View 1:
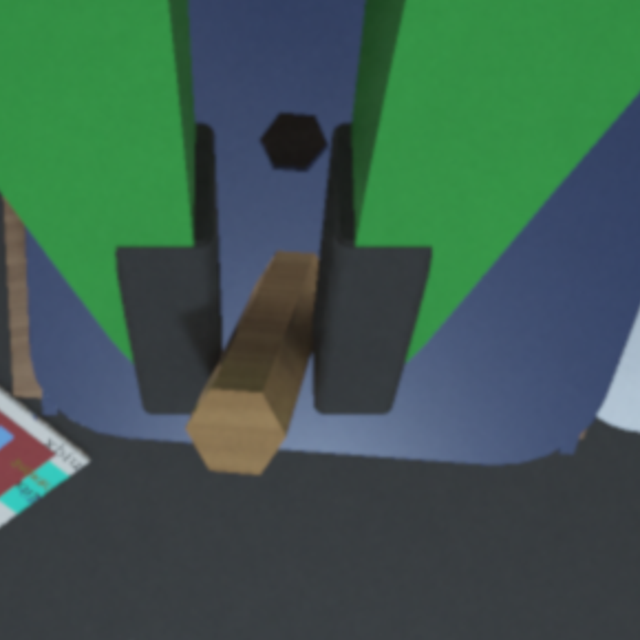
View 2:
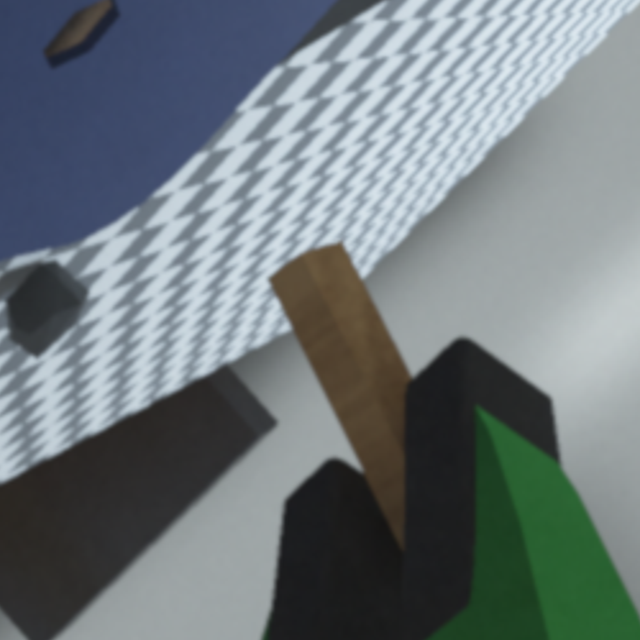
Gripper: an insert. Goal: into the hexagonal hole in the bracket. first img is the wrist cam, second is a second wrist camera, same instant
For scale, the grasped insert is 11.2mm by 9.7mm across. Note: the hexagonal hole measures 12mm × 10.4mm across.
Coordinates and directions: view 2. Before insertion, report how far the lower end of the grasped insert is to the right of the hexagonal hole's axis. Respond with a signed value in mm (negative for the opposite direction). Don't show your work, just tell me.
1.4
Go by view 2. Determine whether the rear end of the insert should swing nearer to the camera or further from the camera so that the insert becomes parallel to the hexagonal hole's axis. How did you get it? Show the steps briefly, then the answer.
If it were straight, the insert would be seen about 81° from end-on
It's seen about 73° from end-on
Its rear end leans 81 - 73 = 8° nearer to the camera, so its tip points further from the camera
Answer: further
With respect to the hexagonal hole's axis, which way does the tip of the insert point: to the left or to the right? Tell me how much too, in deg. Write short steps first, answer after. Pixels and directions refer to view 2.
Tip at (307, 265)
20 mm back along its center line: (383, 415)
If it were straight, that would be at (421, 392)
The difference has a component of 43.2 px to the left
At about 8.69 px/mm, that's 43.2 / 8.69 = 5.0 mm
Its rear end leans asin(5.0 / 20) = 14° that way, so its tip points to the right
Answer: 14° right
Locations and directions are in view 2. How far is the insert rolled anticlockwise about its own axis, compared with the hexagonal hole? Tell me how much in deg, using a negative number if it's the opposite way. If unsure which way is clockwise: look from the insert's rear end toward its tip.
5
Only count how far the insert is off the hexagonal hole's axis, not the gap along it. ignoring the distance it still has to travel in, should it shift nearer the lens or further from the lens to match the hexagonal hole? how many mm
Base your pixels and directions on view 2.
nearer the lens, 4.3 mm
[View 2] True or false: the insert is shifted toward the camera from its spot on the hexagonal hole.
False
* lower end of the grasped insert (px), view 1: (294, 283)
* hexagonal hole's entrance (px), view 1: (294, 142)
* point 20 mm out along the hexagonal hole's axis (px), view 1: (297, 200)
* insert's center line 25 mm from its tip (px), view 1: (271, 342)
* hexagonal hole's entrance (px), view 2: (82, 32)
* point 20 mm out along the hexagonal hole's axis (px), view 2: (196, 160)
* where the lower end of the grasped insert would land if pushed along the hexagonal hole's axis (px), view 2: (100, 35)
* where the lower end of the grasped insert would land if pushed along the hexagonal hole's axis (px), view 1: (289, 167)
